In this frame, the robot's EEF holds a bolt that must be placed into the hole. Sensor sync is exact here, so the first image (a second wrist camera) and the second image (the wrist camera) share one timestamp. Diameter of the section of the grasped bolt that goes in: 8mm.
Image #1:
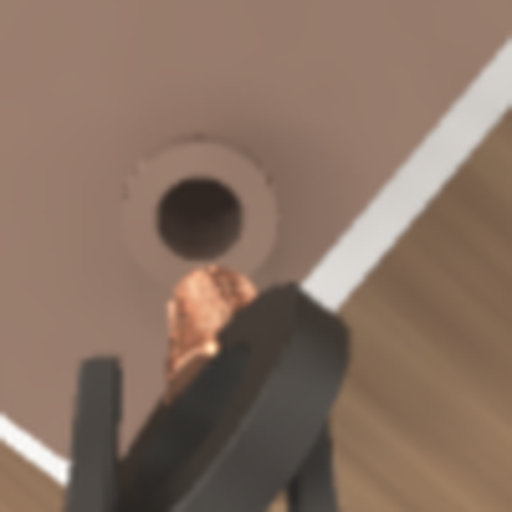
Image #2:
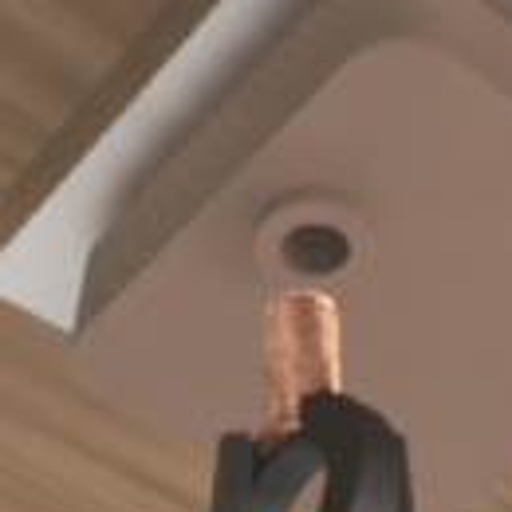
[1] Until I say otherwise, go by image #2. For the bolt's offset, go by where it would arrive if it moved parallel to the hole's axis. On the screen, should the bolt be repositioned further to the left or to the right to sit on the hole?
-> It should be repositioned further to the right.

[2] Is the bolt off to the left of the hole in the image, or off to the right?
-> It's off to the left.

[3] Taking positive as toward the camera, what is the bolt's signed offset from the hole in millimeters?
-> +3.6 mm

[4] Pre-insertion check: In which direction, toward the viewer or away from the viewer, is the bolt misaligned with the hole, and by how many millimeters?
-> Toward the viewer, 3.6 mm
